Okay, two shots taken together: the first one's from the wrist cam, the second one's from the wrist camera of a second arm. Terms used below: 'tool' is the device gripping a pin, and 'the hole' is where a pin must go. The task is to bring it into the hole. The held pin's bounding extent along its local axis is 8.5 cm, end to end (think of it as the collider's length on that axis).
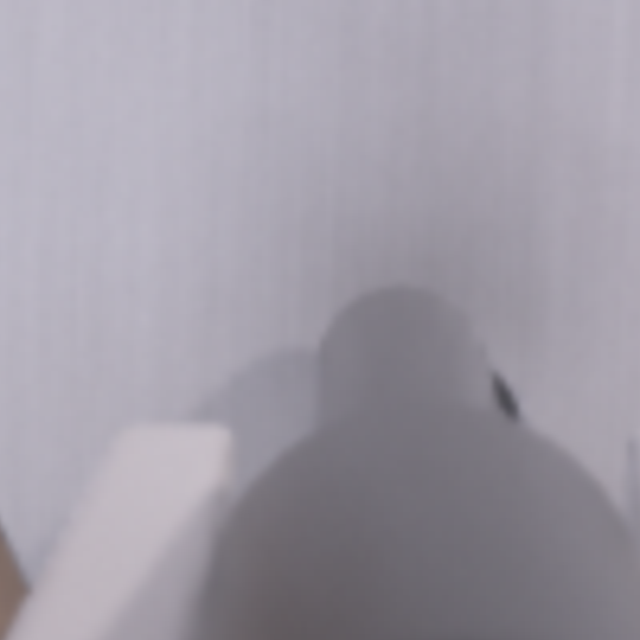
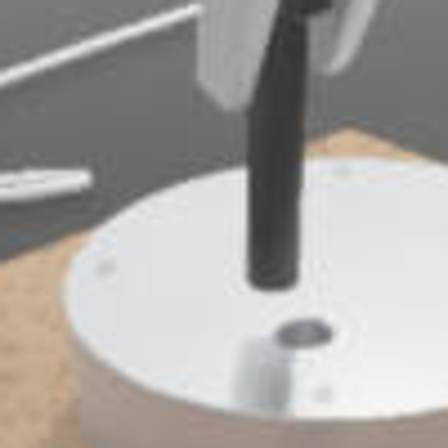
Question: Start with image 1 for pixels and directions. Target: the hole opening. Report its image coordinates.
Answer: (435, 437)
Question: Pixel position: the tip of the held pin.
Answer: (401, 368)
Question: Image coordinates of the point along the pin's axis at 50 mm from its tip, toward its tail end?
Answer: (423, 607)
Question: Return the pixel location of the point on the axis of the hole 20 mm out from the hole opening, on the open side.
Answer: (436, 500)
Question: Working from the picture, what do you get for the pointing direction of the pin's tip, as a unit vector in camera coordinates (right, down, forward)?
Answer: [-0.03, -0.14, 0.99]
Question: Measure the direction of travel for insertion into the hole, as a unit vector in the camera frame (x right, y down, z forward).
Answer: [0.00, -0.09, 1.00]
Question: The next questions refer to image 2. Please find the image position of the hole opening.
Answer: (304, 332)
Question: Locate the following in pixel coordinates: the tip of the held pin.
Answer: (272, 282)
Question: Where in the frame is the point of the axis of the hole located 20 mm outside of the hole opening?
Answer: (301, 235)
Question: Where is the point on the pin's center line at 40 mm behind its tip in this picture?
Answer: (277, 70)
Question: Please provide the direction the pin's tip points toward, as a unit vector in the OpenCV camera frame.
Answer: [-0.01, 0.81, 0.59]
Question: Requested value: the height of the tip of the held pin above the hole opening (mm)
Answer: 9 mm
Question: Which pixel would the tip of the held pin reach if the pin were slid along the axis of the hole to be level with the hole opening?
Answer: (274, 326)
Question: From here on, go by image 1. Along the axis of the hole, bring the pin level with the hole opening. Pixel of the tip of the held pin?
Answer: (402, 346)
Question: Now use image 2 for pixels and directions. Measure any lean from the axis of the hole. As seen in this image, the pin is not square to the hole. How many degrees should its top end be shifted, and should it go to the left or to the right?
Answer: 3 degrees, to the left
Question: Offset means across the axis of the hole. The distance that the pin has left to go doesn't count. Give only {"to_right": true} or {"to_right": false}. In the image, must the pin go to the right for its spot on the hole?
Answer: {"to_right": true}
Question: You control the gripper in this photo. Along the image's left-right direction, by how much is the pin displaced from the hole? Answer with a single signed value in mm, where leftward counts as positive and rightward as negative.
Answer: +6 mm
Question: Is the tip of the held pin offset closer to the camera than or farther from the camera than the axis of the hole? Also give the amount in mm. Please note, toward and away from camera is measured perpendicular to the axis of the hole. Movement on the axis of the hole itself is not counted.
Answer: Farther, 3 mm
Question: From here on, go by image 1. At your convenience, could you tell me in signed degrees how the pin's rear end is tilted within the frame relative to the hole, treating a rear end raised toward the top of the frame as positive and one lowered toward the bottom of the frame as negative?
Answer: -3°
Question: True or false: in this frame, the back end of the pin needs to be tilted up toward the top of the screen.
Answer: True
